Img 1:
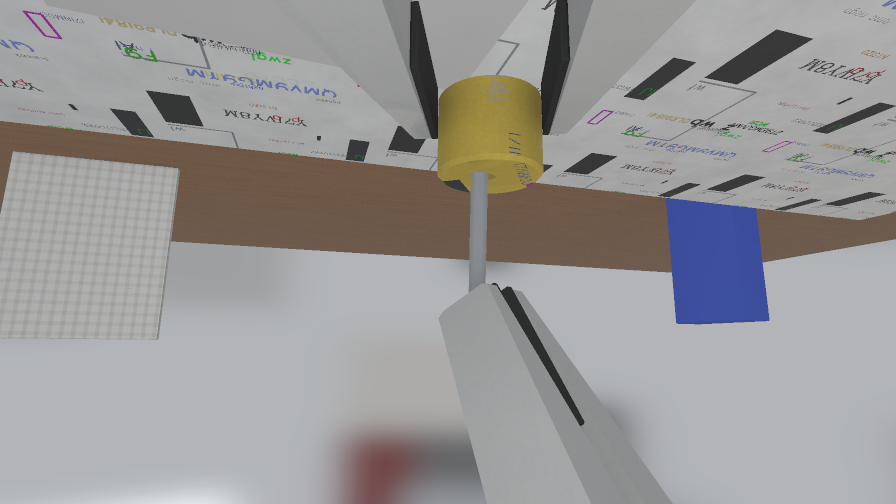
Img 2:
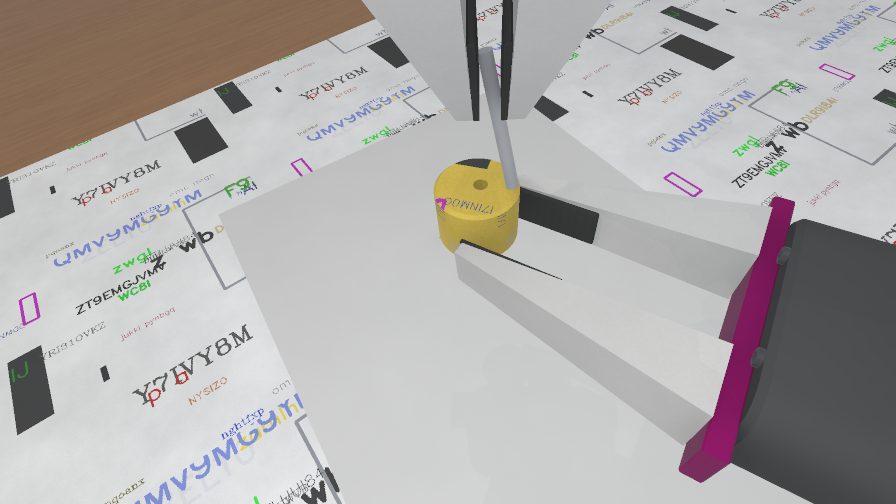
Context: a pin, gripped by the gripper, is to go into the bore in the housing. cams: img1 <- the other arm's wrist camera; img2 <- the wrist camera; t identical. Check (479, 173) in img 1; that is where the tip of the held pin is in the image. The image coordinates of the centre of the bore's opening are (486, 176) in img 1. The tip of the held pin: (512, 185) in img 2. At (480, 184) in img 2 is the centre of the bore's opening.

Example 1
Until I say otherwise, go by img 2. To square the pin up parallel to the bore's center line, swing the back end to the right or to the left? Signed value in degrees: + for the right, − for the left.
10.9

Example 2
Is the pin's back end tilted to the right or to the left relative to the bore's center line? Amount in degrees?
Left, 10.9 degrees

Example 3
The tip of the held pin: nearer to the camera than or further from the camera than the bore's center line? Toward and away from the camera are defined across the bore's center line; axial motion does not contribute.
Nearer

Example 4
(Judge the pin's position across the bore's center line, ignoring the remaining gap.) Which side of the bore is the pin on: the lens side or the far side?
the lens side

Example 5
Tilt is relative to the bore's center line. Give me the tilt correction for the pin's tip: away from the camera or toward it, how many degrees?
Away from the camera, 7.8°
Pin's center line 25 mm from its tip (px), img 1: (477, 278)
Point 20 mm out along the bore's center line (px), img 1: (486, 252)
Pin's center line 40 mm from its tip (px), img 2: (486, 57)
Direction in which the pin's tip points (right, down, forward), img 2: [0.25, 0.70, 0.67]
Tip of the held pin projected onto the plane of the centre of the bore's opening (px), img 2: (512, 192)
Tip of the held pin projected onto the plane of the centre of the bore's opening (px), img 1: (479, 161)

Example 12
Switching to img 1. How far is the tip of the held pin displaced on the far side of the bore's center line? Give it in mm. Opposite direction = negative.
-10.3

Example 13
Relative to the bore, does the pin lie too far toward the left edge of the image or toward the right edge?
It lies too far toward the left edge.

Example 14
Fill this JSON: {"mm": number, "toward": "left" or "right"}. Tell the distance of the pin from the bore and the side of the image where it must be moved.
{"mm": 1.7, "toward": "right"}
